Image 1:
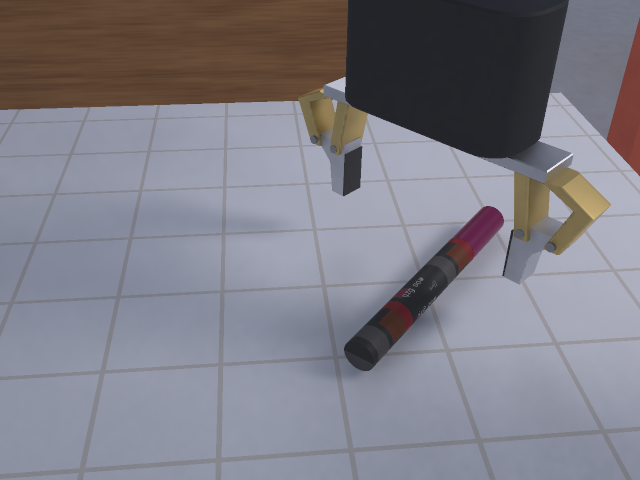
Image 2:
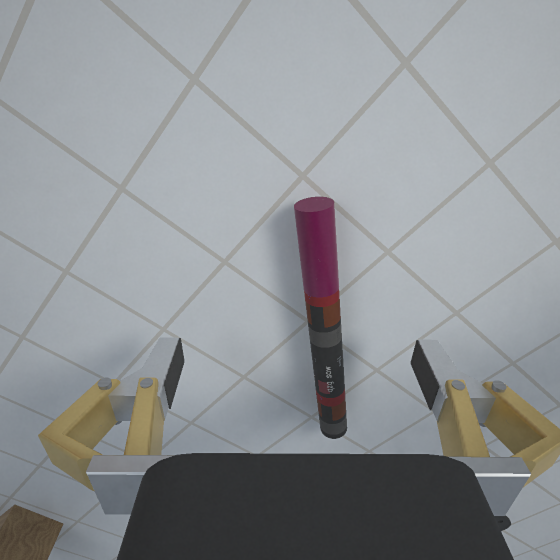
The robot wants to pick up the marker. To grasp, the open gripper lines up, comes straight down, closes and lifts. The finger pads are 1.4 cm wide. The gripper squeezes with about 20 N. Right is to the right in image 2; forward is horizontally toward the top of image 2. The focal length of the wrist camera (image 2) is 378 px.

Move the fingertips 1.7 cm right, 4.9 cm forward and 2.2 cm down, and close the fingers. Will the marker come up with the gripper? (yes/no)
yes
